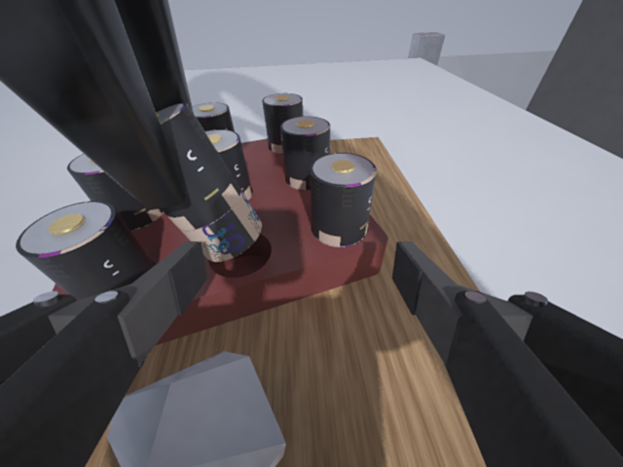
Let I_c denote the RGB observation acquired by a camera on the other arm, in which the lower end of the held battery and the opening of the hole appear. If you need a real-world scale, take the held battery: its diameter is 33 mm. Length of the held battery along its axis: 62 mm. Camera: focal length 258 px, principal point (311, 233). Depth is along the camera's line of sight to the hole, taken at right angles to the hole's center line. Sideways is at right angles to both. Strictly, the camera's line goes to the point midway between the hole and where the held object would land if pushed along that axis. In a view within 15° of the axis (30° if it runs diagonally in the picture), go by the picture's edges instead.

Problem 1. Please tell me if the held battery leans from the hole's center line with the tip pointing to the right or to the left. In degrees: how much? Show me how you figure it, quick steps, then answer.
Tip at (233, 236)
30 mm back along its center line: (197, 190)
If it were straight, that would be at (216, 188)
The difference has a component of 19.4 px to the left
At about 2.4 px/mm, that's 19.4 / 2.4 = 8.1 mm
Its top leans asin(8.1 / 30) = 16° that way, so its tip points to the right
Answer: 16 deg right
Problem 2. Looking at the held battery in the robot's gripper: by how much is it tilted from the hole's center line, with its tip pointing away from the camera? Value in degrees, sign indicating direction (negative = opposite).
-8
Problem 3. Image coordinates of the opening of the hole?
(240, 252)
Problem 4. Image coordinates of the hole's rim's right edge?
(270, 242)
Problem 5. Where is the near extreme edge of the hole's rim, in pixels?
(248, 275)
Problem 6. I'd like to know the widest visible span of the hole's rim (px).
65
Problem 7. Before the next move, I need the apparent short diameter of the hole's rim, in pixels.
44
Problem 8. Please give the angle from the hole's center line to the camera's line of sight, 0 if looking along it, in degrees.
45
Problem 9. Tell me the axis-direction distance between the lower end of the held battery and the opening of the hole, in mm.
12.2
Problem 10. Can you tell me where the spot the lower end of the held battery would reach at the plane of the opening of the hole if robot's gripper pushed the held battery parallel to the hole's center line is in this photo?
(238, 252)
